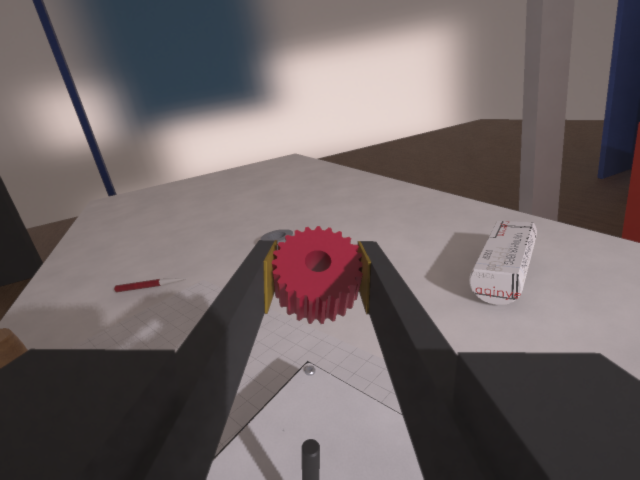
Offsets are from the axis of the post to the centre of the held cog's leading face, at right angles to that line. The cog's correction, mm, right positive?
-1.4 mm
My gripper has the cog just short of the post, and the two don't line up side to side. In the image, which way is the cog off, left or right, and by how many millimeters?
Right, 1.4 mm
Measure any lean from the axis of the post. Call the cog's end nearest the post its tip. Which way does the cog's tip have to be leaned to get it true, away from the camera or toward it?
Toward
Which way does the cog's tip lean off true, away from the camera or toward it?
Away
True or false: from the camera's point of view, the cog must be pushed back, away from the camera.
False
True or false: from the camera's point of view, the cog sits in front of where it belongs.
False
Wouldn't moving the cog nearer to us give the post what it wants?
Yes
